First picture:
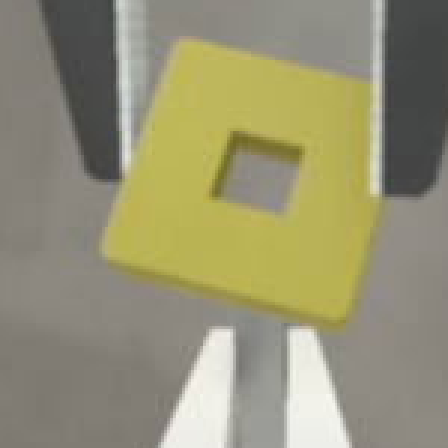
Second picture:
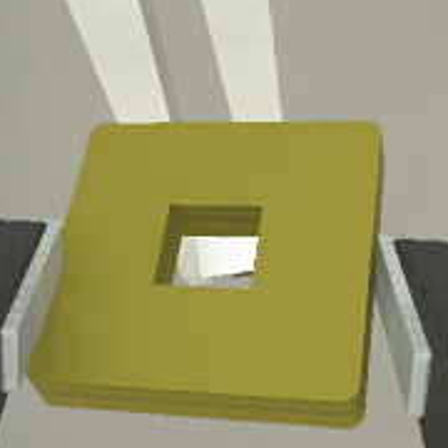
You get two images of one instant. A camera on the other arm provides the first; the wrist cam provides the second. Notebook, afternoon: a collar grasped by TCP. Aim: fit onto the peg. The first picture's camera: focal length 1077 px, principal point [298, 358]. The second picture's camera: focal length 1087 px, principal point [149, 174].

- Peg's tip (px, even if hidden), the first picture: [259, 282]
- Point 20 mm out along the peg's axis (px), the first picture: [254, 172]
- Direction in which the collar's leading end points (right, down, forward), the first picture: [0.04, 0.27, 0.96]
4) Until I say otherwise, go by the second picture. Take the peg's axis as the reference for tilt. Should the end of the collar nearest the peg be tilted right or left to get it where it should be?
left
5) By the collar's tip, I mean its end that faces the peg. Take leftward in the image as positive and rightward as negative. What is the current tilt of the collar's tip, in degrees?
-5.8°
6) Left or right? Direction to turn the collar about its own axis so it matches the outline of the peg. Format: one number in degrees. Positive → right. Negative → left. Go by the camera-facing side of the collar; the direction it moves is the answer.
12.0
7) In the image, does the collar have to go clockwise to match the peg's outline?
No.
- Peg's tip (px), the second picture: [227, 243]
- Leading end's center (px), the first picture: [260, 191]
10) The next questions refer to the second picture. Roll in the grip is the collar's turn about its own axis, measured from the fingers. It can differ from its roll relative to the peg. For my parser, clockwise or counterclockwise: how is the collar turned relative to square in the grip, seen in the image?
clockwise
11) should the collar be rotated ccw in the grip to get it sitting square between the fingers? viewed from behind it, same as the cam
yes
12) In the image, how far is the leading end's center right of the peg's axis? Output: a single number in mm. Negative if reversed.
0.4
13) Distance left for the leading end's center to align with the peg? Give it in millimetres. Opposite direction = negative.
0.4
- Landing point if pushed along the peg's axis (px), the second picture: [230, 274]
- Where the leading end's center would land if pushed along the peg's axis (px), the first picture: [263, 267]
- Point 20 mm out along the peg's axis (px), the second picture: [210, 240]
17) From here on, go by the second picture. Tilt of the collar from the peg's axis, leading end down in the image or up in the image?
Down
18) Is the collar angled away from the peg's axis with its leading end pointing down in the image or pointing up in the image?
Down
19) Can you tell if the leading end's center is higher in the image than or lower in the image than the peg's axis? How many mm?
Lower, 4.2 mm
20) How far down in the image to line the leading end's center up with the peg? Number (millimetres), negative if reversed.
-4.2
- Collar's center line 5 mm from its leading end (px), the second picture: [211, 253]
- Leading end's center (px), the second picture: [219, 276]
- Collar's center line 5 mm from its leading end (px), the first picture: [258, 177]
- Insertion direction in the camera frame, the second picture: [0.16, 0.08, 0.98]
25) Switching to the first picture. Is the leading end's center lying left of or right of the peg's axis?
Right
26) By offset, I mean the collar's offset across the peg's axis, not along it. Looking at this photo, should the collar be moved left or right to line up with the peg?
It should be moved left.
